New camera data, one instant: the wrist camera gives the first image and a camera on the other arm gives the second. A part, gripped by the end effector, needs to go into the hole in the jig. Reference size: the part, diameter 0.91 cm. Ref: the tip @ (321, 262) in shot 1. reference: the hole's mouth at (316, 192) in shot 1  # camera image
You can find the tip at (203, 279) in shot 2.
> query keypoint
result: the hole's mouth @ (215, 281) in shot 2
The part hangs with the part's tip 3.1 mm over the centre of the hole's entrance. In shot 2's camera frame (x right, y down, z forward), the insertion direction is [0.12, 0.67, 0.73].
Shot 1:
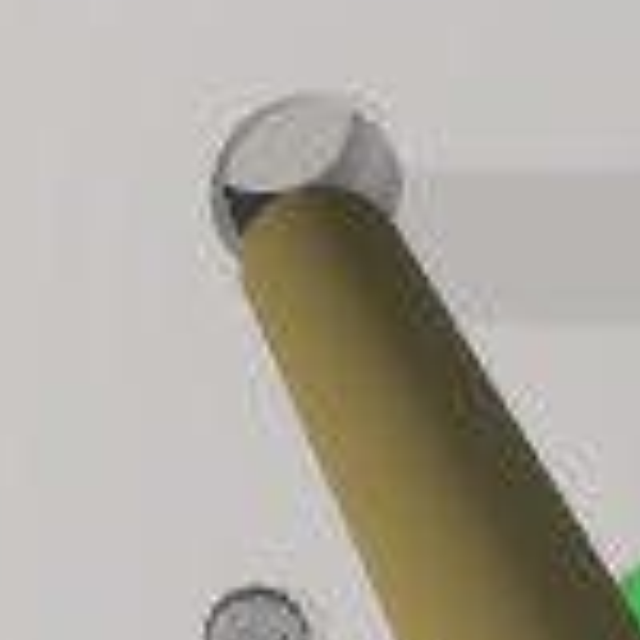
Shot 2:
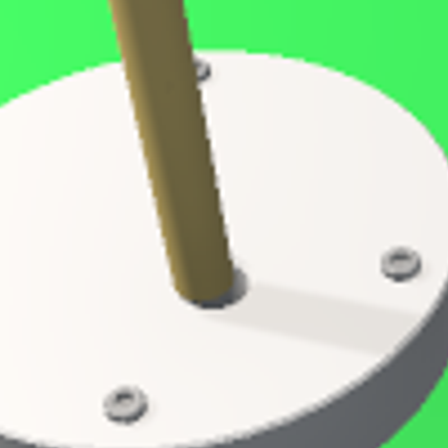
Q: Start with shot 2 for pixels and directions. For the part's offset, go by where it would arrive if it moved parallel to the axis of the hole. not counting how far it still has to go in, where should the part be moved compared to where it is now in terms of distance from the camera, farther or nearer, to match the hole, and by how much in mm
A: farther, 2.6 mm

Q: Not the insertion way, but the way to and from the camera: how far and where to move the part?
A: 2.6 mm farther from the camera

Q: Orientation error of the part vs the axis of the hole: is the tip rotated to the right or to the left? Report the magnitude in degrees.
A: 1° right
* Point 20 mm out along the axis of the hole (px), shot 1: (396, 317)
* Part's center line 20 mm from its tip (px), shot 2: (181, 172)
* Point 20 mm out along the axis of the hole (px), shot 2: (198, 177)
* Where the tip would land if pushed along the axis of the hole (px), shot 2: (206, 295)
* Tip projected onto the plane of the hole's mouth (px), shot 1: (310, 244)

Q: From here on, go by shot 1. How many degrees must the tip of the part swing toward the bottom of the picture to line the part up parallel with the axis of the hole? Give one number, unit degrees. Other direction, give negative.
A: 0
